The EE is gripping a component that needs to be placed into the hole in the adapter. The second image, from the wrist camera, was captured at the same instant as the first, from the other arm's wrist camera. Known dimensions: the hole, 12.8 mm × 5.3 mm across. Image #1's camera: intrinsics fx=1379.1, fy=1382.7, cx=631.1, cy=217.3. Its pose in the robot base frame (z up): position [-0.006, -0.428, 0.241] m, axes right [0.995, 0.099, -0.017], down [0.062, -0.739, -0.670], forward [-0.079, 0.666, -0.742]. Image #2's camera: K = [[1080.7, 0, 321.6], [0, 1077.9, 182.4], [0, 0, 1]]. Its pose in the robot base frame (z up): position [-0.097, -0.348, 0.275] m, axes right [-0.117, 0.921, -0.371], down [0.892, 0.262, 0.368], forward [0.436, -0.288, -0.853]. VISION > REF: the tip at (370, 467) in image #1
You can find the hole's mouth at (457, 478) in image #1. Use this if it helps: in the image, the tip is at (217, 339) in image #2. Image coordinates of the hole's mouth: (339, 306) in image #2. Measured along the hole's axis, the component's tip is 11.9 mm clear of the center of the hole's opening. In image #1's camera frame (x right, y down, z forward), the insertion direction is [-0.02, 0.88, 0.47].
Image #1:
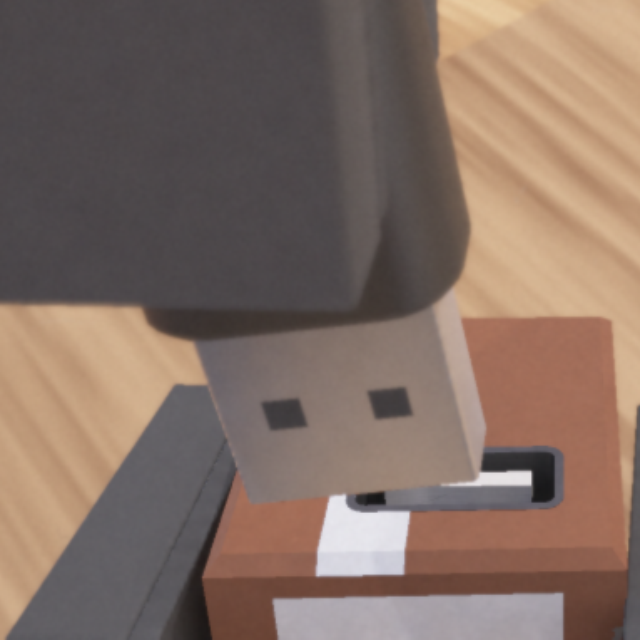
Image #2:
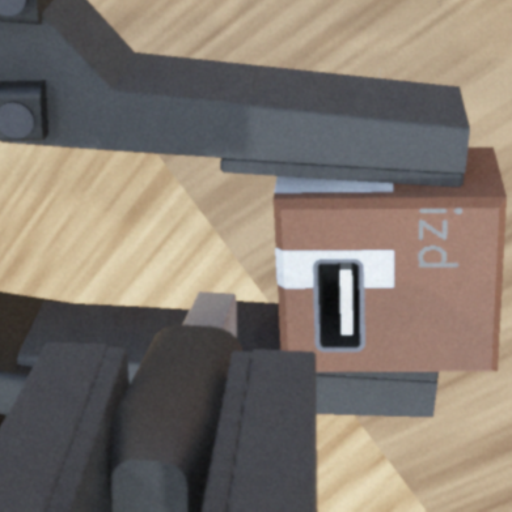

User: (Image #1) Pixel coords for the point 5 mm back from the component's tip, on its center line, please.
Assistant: (348, 391)
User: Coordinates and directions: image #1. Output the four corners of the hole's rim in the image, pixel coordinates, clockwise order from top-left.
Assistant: (363, 454), (555, 451), (554, 503), (353, 506)
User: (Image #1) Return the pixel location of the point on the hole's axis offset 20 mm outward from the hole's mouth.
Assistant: (442, 206)
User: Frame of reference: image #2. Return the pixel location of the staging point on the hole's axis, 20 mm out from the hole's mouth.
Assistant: (335, 403)
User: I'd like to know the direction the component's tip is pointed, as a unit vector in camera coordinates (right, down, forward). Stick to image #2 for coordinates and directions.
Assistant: [0.08, -0.30, 0.95]
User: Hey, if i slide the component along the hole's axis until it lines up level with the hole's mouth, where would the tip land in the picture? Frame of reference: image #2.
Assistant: (229, 285)
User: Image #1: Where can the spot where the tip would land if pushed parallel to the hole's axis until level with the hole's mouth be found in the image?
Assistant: (386, 636)
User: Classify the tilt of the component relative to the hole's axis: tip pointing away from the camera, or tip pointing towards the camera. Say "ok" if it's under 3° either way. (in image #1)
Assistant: ok
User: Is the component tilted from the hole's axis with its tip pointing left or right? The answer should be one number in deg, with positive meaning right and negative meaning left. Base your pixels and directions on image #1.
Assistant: 9
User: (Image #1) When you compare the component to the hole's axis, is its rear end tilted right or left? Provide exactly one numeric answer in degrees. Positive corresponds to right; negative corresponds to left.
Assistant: -9
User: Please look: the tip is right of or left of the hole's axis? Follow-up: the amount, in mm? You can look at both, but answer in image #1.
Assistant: 4.9 mm left
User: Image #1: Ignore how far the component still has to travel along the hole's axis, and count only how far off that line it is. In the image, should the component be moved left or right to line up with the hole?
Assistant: Right
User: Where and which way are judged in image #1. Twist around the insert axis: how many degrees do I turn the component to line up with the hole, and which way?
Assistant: 3°, counterclockwise
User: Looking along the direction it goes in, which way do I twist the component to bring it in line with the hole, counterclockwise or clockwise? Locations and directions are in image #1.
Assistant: Twist it 3° counterclockwise.
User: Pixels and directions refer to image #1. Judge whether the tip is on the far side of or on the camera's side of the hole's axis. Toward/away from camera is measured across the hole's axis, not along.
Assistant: camera's side
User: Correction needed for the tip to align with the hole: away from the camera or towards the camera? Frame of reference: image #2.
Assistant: away
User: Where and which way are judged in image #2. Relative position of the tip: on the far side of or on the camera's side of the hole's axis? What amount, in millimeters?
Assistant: 1.0 mm to the camera's side
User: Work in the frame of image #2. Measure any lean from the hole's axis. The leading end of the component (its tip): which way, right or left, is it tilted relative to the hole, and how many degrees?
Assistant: Right, 3°
